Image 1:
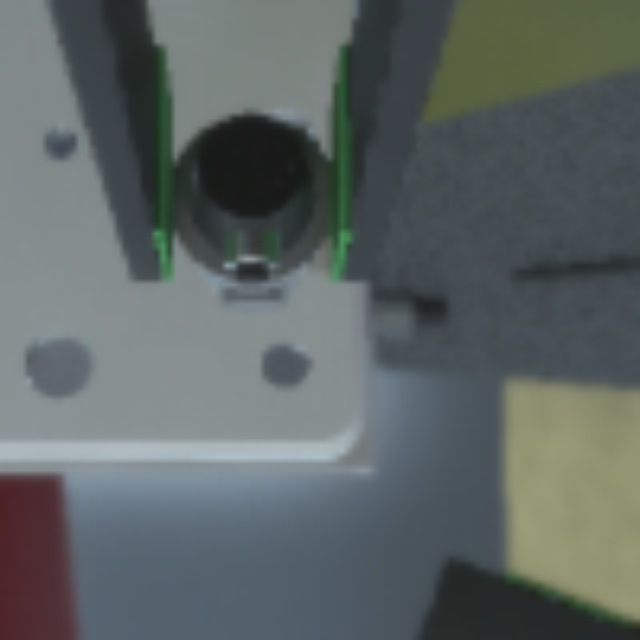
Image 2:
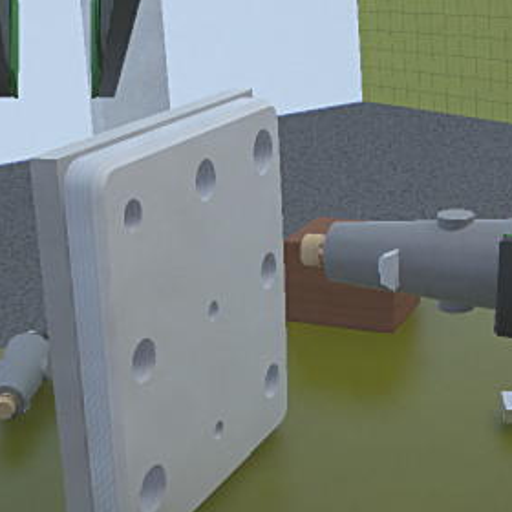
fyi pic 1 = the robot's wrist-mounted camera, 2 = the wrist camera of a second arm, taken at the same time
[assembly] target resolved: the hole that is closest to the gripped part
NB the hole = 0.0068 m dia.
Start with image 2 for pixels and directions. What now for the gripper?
Shift the gripped part 4 mm toward the top of the picture and 5 mm toward the viewer. Then slide it straight in.
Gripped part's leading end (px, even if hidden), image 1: (254, 277)
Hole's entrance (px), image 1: (285, 364)
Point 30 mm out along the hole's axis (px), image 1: (286, 327)
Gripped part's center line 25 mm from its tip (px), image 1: (252, 232)
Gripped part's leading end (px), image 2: (306, 249)
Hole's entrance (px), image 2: (133, 215)
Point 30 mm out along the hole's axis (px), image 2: (270, 226)
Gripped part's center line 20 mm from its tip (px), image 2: (407, 257)
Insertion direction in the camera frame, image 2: [-0.80, -0.06, 0.59]
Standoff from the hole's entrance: 36 mm
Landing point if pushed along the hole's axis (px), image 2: (145, 234)
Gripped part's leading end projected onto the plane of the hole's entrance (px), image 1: (257, 327)
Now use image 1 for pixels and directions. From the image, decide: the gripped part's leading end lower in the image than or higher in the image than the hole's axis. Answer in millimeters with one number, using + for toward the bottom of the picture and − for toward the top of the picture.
-5
